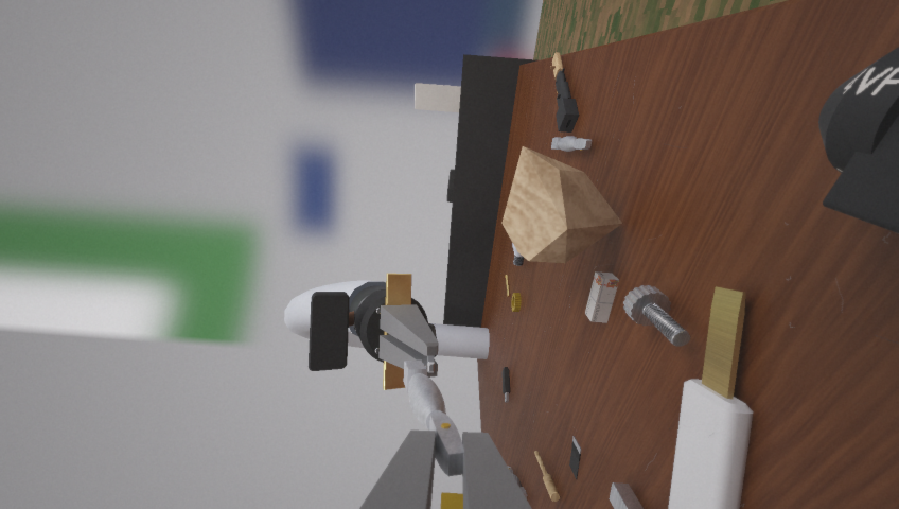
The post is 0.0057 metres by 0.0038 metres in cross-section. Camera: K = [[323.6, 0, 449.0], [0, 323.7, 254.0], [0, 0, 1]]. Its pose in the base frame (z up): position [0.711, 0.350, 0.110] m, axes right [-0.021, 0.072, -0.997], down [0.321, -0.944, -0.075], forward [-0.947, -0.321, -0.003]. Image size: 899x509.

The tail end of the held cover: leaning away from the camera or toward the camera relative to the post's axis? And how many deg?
Toward, 2°
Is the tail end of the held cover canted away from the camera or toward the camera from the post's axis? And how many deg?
Toward, 2°
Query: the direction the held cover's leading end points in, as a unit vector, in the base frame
[-0.89, -0.39, 0.23]
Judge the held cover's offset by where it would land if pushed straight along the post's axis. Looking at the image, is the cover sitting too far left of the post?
Yes
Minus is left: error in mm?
-10 mm
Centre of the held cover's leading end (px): (412, 370)
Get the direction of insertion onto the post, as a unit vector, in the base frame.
[-0.93, -0.36, 0.07]
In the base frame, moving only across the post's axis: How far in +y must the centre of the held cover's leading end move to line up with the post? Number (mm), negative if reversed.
0
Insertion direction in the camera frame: [-0.08, 0.04, 1.00]
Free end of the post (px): (431, 367)
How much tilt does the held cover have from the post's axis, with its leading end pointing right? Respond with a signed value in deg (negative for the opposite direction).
-9
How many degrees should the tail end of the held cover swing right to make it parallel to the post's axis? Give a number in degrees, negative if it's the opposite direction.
-9
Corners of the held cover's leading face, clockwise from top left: (404, 360), (421, 359), (420, 381), (403, 382)
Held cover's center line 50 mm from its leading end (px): (429, 407)
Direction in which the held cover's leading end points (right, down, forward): [-0.24, 0.07, 0.97]
